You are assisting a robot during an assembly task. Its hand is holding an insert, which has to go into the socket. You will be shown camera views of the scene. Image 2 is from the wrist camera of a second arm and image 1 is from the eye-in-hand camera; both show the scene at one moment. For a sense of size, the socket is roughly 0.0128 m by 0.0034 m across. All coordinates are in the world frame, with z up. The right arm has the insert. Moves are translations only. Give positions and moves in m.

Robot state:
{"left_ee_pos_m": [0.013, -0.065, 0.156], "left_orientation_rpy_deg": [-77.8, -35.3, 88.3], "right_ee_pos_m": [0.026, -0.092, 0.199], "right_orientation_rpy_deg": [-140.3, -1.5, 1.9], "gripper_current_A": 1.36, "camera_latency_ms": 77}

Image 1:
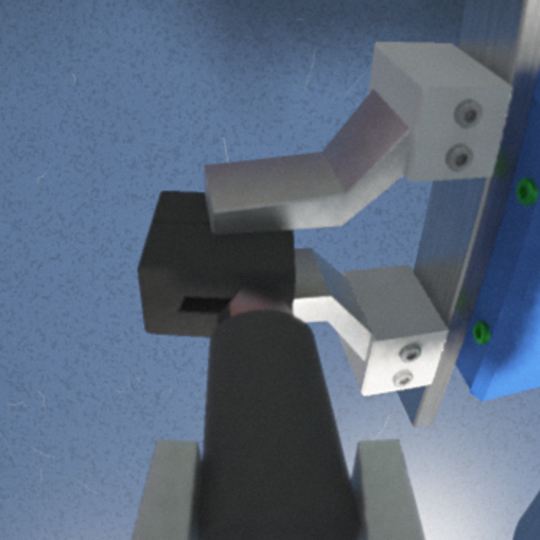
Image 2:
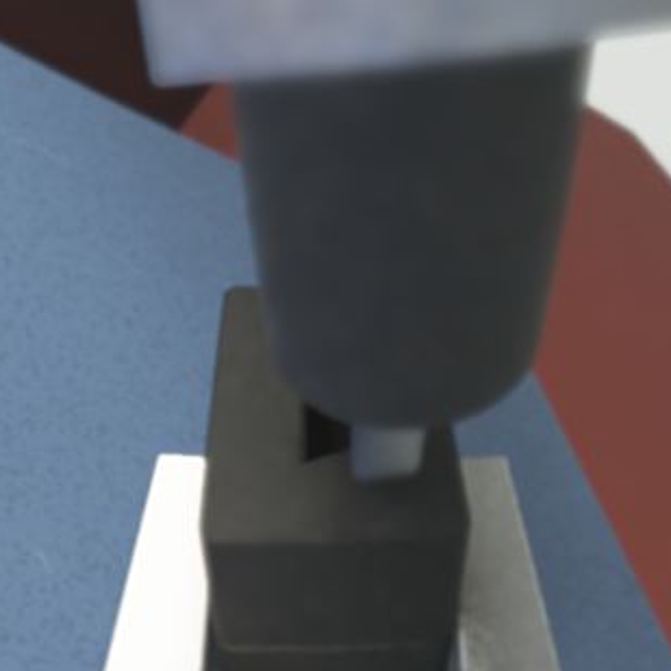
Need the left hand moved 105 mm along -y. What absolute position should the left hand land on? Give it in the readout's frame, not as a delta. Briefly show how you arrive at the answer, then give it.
Now at [0.013, -0.065, 0.156]
Move by [0.000, -0.105, 0.000]
x: 0.013 + 0.000 = 0.013
y: -0.065 - 0.105 = -0.170
z: 0.156 + 0.000 = 0.156
Answer: [0.013, -0.170, 0.156]
